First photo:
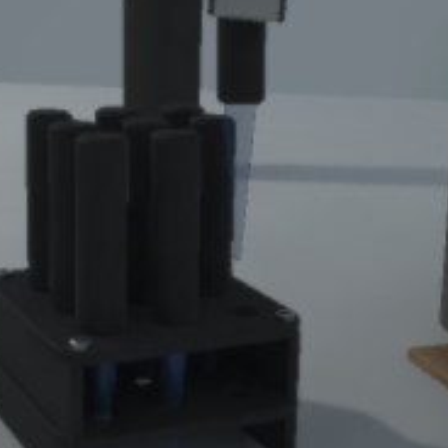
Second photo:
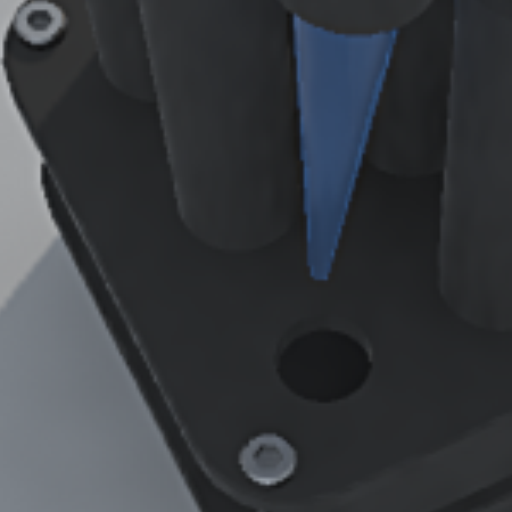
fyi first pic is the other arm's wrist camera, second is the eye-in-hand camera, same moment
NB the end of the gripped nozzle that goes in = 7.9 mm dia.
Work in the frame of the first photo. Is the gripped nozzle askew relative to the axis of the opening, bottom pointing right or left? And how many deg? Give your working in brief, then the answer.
Bottom at (237, 259)
50 mm back along its center line: (241, 52)
If it were straight, that would be at (243, 53)
The difference has a component of 2.7 px left
At about 4.26 px/mm, that's 2.7 / 4.26 = 0.6 mm
Its rear end leans asin(0.6 / 50) = 1° that way, so its bottom points right
Answer: right, 1°
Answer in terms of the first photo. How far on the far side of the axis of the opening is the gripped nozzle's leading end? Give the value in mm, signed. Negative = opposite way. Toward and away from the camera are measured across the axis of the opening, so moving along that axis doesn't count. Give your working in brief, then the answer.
The first photo: bottom at (237, 259), opening at (241, 311)
The second photo: bottom at (319, 272), opening at (323, 358)
Let g be the gap along the axis, d the offset away from the first photo's camera, and s the offset to the right in the first photo
s ≈ -1.3 mm
In the first photo it looks 12.7 mm out along the axis: 0.95 g + 0.31 d = 12.7
In the second photo it looks 0.0 mm across the axis (right is positive): 1.0 d - 0.08 s = 0.0
Solving: g = 13.4 mm, d = -0.1 mm
Answer: -0.1
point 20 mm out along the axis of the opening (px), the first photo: (243, 233)
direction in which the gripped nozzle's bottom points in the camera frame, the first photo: [-0.02, 0.98, 0.18]
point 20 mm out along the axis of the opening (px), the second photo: (317, 244)
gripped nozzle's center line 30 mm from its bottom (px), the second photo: (342, 48)
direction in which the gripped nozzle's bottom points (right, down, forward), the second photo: [-0.10, 0.33, 0.94]
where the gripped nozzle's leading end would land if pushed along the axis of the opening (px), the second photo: (323, 345)
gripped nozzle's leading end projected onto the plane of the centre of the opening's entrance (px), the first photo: (236, 311)
